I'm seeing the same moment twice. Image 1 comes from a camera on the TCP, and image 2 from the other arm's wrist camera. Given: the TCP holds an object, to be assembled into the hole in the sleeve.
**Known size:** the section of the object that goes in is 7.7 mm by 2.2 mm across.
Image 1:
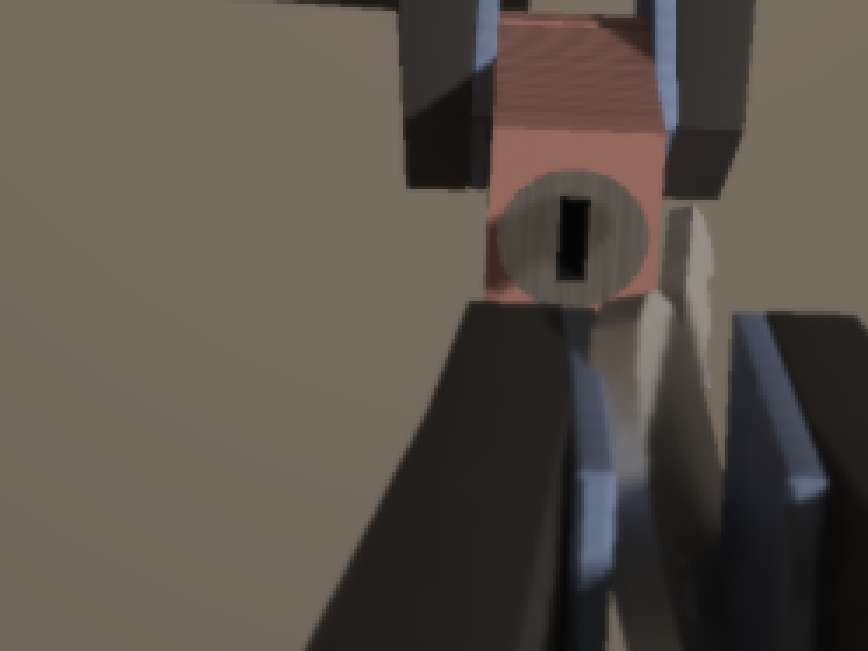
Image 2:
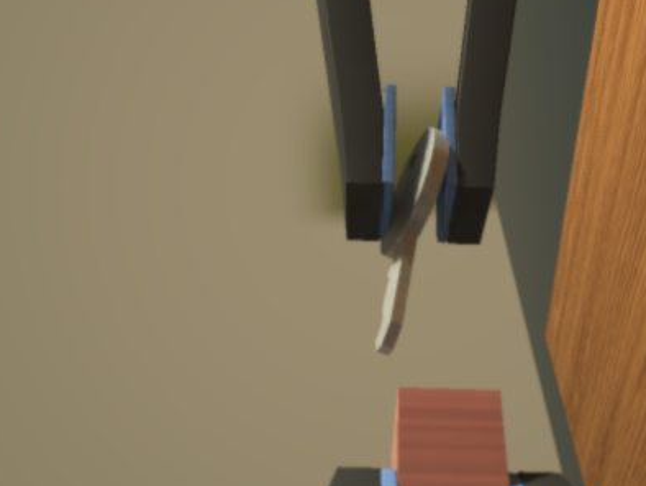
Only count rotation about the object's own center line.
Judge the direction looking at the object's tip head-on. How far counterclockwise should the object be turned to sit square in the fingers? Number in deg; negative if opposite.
19
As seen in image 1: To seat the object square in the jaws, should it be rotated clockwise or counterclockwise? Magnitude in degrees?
Clockwise, 19°
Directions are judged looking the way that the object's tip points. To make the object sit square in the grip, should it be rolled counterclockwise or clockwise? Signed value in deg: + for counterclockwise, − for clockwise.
-19
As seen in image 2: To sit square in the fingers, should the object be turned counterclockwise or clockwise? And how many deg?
Counterclockwise, 19°
